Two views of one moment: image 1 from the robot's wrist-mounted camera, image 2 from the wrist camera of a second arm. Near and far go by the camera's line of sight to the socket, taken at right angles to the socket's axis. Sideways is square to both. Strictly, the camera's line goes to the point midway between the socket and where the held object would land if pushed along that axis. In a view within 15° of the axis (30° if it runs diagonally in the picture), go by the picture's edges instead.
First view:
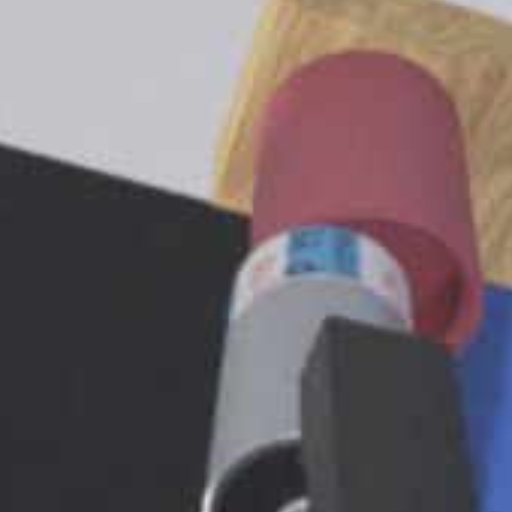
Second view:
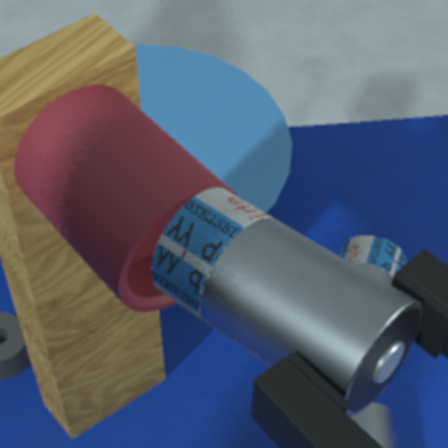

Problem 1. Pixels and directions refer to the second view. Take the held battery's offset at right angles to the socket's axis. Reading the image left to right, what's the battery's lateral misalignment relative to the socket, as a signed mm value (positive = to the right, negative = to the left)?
+3.4 mm
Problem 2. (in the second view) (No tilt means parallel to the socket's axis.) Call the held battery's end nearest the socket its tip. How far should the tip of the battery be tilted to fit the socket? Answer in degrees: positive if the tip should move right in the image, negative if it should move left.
+9°
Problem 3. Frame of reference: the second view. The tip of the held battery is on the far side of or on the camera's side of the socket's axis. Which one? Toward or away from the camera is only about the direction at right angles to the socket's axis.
Camera's side
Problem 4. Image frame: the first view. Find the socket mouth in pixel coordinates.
(365, 305)
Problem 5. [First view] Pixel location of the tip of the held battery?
(321, 305)
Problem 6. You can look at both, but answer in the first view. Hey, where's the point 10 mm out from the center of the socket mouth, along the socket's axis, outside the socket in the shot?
(367, 350)
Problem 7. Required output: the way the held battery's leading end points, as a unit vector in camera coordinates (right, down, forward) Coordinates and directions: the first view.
[0.02, -0.58, 0.81]
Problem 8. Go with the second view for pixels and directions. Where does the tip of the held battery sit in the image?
(193, 240)
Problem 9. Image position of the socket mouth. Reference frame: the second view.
(183, 252)
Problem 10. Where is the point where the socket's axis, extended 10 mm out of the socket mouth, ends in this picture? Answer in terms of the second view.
(212, 280)
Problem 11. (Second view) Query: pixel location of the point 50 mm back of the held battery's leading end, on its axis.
(385, 360)
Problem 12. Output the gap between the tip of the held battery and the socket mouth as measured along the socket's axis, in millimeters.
3.3 mm
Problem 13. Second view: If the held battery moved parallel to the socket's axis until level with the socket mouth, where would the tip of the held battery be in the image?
(183, 231)
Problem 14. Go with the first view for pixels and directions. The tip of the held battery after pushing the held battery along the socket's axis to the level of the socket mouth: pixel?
(320, 291)
